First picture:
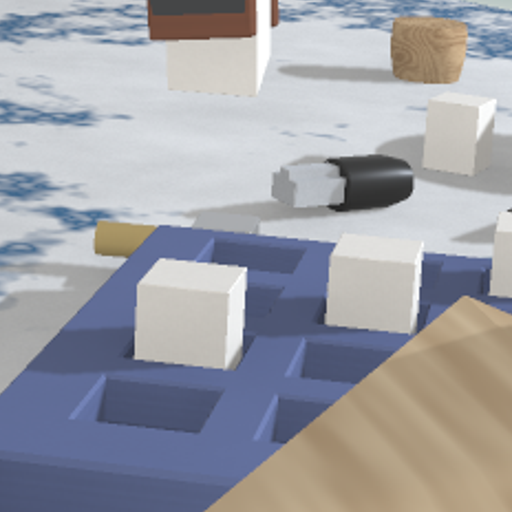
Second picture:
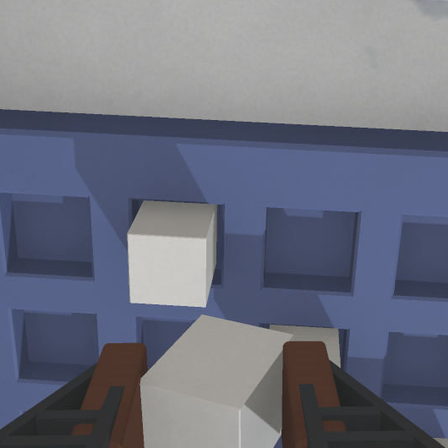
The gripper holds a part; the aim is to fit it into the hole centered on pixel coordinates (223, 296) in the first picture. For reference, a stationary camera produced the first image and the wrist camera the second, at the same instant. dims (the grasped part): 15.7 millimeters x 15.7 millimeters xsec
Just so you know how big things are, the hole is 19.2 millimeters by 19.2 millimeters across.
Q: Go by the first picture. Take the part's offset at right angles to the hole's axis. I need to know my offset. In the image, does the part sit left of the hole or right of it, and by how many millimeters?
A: Left of it, 3 mm
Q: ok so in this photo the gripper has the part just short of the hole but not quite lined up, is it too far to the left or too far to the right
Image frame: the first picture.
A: too far to the left
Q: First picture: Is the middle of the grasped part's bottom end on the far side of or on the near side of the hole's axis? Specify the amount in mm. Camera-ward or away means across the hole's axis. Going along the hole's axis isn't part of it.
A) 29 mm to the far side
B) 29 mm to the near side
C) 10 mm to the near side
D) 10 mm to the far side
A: C
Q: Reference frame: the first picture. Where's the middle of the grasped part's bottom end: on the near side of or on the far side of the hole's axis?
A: Near side
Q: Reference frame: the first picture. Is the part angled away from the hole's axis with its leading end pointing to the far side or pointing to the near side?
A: Far side
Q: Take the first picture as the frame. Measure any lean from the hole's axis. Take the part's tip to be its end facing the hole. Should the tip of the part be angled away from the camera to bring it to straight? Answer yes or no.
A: no
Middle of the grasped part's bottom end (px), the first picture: [220, 72]
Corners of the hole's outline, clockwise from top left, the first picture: [184, 276], [281, 286], [264, 316], [161, 305]
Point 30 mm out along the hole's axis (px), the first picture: [231, 141]
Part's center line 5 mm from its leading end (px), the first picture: [219, 47]
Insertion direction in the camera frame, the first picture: [-0.07, 0.97, 0.23]
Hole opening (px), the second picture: [309, 252]
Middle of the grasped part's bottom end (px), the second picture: [247, 365]
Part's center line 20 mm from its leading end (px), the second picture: [190, 440]
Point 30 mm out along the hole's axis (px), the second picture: [309, 326]
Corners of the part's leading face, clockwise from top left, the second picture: [202, 313], [293, 334], [291, 416], [205, 394]
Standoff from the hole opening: 45 mm
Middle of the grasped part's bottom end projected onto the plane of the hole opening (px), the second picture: [262, 245]
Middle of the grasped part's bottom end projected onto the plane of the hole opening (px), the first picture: [207, 311]
